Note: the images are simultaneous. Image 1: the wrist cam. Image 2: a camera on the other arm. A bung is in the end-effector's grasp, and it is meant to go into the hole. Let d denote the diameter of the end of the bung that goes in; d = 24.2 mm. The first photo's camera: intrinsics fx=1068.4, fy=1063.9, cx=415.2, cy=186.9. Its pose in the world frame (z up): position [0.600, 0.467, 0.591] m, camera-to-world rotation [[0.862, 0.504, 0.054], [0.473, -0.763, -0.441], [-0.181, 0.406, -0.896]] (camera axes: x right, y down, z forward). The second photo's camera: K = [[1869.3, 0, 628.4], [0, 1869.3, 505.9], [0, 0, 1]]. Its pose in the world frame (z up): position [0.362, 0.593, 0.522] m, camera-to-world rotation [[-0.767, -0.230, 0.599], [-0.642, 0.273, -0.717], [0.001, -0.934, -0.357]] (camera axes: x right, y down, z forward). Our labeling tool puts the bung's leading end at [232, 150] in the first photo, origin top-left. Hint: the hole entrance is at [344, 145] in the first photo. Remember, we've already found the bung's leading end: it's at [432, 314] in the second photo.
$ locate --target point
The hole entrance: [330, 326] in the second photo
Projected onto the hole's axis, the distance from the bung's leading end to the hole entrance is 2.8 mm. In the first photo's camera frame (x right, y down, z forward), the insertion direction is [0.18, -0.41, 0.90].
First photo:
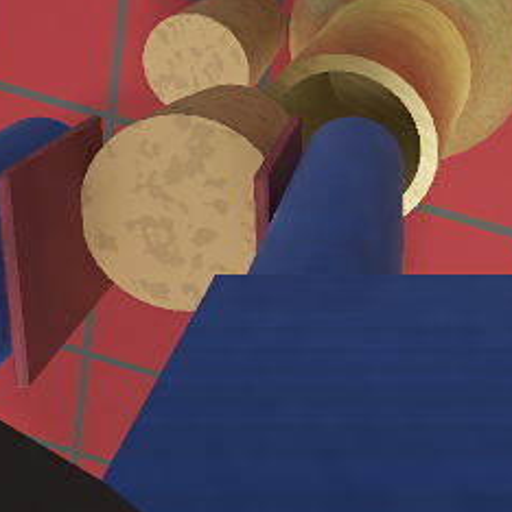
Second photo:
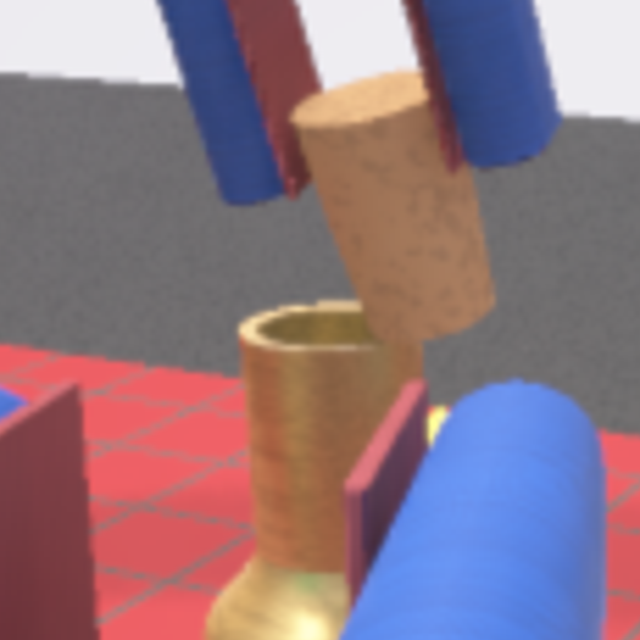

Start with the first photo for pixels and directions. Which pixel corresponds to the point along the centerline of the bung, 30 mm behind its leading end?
[195, 199]
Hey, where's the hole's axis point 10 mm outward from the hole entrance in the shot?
[328, 169]
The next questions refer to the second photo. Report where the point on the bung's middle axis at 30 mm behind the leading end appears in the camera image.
[384, 143]
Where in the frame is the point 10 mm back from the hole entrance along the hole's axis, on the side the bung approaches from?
[327, 268]
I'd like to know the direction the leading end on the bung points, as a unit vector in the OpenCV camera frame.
[0.21, 0.86, 0.47]
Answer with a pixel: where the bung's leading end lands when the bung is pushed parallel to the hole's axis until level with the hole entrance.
[433, 330]
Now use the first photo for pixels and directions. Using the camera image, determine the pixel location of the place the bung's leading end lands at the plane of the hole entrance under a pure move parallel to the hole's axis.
[238, 143]
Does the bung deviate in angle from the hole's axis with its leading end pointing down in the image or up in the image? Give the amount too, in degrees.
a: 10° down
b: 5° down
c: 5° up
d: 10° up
a
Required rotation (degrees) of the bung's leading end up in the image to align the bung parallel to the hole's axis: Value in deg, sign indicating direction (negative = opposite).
10
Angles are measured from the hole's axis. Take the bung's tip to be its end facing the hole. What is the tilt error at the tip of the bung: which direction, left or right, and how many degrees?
Left, 10°
